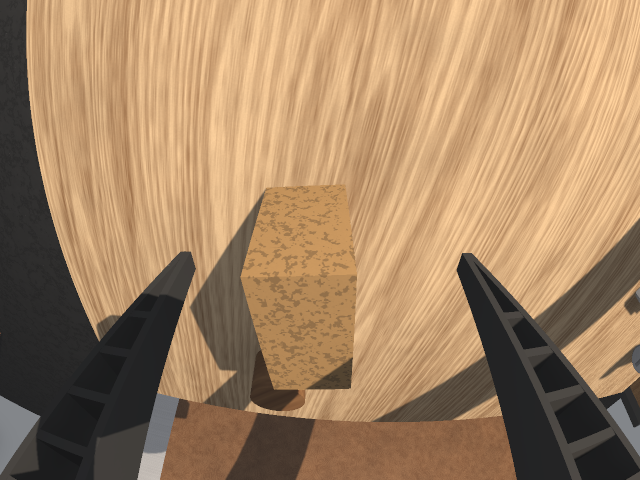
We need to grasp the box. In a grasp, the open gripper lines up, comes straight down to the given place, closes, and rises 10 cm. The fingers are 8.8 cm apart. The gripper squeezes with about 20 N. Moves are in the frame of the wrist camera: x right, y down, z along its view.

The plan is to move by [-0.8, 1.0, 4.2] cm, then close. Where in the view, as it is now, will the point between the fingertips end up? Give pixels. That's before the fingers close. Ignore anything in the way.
[307, 278]

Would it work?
Yes.
